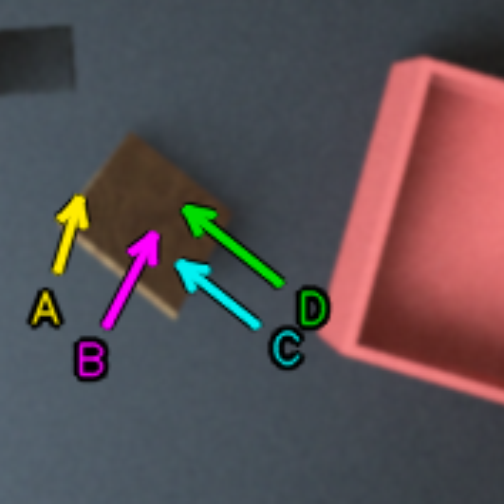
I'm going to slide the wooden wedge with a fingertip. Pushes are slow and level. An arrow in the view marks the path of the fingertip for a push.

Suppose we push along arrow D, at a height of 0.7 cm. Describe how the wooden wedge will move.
It slides, and turns counterclockwise by about 25° (seen from above).
